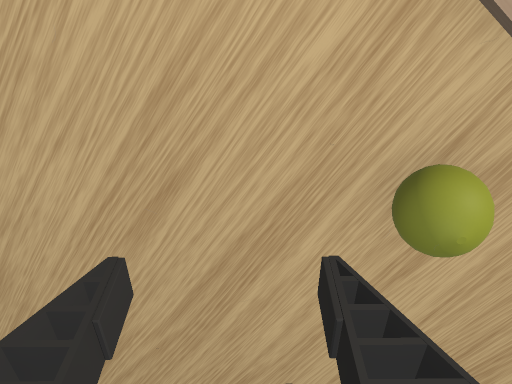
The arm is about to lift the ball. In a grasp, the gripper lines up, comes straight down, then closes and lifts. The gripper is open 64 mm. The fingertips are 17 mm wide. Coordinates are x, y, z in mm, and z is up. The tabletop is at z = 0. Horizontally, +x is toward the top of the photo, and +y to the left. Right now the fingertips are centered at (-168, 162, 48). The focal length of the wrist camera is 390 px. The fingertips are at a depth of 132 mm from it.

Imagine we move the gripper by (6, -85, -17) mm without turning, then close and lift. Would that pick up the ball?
No
